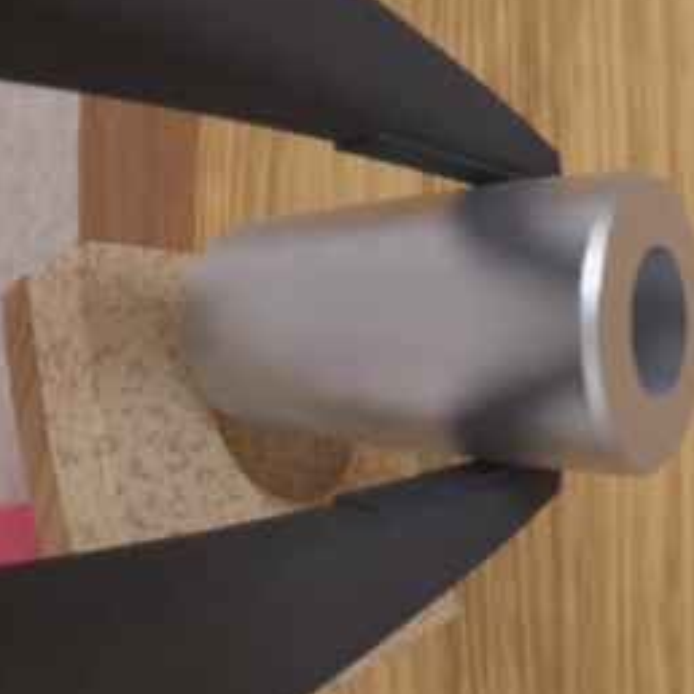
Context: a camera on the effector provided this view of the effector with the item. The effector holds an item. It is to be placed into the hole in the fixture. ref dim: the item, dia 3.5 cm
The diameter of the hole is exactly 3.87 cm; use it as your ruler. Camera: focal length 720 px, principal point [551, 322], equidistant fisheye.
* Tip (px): [268, 322]
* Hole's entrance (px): [295, 400]
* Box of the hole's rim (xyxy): [217, 304, 361, 500]
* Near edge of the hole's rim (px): [227, 432]
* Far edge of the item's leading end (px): [340, 303]
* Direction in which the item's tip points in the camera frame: [-0.87, 0.00, 0.50]
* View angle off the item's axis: 37 degrees
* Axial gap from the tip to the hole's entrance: 11 mm
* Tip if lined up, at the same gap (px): [336, 385]
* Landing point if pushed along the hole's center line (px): [227, 341]
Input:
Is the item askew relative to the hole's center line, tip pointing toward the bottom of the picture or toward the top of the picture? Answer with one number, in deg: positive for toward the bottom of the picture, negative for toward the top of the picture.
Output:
-15
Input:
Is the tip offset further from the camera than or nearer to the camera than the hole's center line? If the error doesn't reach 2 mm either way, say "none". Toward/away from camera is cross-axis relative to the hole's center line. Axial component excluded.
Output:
Nearer
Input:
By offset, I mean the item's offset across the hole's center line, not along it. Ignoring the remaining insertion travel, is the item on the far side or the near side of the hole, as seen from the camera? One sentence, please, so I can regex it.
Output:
It is on the near side.
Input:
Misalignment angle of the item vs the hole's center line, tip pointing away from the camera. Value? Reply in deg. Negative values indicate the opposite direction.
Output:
11
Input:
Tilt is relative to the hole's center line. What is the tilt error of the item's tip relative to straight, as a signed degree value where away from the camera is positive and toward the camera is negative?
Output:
+11°
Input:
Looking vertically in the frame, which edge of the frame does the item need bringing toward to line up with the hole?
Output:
The bottom edge
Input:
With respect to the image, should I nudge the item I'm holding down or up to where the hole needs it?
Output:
down
